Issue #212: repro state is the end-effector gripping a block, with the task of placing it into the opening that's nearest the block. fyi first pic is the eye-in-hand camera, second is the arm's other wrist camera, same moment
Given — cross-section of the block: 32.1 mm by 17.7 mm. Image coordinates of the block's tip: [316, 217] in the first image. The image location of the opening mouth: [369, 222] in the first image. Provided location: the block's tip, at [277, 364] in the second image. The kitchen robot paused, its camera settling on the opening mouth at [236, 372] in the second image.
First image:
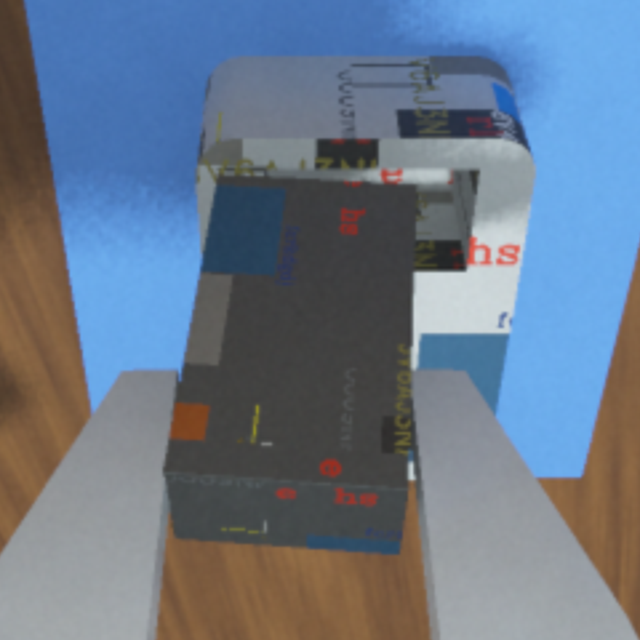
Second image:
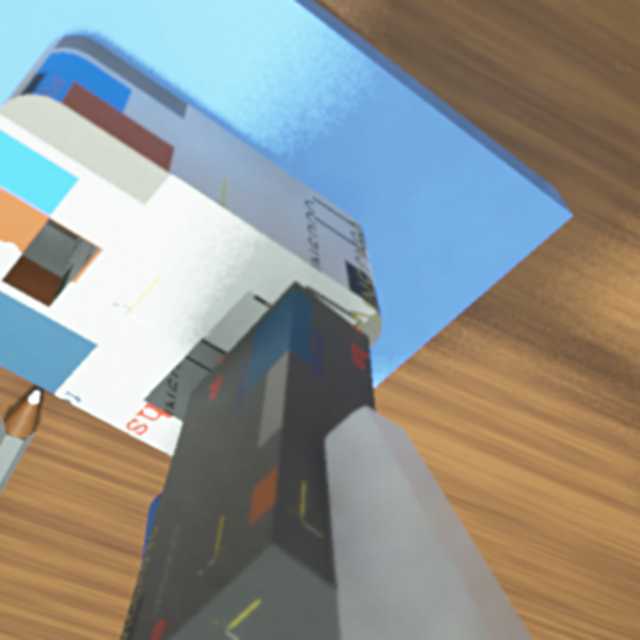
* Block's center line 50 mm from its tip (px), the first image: [290, 471]
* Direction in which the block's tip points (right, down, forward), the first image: [0.09, -0.78, 0.62]
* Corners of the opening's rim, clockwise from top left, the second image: [248, 290], [335, 343], [225, 445], [141, 400]
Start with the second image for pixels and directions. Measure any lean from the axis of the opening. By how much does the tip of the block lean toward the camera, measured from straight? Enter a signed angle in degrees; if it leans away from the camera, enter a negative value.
-10°
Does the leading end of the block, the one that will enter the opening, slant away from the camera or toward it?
away
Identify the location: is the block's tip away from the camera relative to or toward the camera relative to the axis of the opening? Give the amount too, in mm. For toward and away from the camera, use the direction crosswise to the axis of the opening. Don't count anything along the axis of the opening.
Toward, 5 mm
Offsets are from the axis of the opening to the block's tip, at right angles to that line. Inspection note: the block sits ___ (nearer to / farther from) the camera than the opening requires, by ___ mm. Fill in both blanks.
Nearer to, 5 mm
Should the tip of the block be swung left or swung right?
It should be swung left.
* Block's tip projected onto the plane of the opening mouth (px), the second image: [277, 352]
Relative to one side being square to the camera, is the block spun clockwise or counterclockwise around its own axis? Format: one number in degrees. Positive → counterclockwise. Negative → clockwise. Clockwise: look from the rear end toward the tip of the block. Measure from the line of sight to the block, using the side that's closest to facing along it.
-33
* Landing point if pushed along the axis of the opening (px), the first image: [316, 207]
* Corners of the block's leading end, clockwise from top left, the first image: [217, 172], [416, 183], [408, 259], [223, 248]
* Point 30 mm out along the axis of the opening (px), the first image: [379, 337]
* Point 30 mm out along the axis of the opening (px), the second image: [229, 515]
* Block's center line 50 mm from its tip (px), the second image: [250, 608]
